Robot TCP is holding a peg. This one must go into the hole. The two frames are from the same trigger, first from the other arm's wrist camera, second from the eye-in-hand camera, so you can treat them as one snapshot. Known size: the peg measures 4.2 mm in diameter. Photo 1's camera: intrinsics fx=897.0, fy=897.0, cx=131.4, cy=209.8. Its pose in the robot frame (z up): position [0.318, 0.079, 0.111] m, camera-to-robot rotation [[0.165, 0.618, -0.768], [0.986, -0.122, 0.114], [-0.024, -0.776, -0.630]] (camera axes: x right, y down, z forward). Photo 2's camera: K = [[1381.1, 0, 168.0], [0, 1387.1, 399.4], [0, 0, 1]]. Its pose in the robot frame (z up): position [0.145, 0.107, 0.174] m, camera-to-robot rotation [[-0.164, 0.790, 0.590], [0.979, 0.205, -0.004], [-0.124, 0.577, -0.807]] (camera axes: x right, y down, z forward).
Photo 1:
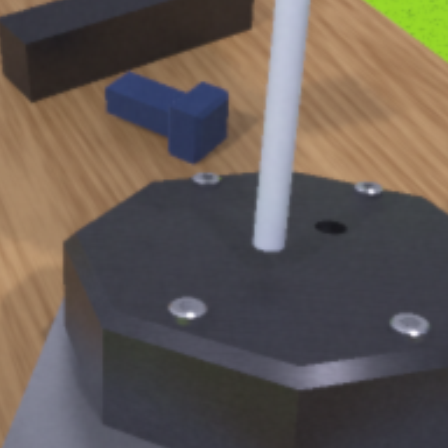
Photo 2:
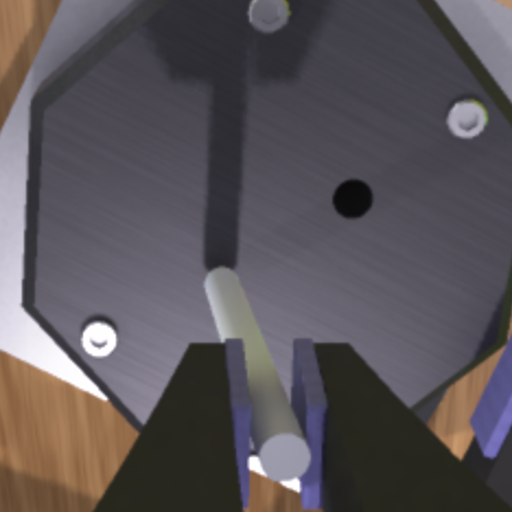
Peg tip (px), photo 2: (222, 284)

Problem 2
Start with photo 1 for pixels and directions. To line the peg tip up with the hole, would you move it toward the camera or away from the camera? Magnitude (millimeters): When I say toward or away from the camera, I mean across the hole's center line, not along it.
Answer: Away, 16 mm

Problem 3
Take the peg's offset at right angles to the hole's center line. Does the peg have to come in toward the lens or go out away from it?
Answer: out
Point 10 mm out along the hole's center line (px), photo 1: (337, 164)
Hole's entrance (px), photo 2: (352, 199)
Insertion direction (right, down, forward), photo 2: [0.00, -0.37, 0.93]

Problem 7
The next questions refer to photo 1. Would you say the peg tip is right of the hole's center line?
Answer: No

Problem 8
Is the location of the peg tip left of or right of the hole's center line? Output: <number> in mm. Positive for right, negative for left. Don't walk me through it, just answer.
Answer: -8
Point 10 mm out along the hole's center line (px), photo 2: (363, 219)
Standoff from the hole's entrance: 4 mm
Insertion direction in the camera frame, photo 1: [-0.01, 0.92, 0.40]
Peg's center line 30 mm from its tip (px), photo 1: (291, 17)
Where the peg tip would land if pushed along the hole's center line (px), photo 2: (220, 275)
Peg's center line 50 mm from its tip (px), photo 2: (271, 422)
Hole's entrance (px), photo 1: (330, 227)

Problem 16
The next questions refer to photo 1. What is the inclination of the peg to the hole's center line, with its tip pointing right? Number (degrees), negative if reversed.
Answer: -1
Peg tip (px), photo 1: (268, 245)
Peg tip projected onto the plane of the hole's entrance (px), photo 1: (266, 270)

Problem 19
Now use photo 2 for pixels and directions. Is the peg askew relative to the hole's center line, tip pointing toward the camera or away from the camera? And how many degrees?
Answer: Away, 2°

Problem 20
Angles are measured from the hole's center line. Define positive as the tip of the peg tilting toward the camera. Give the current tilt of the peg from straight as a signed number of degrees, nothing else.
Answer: -2
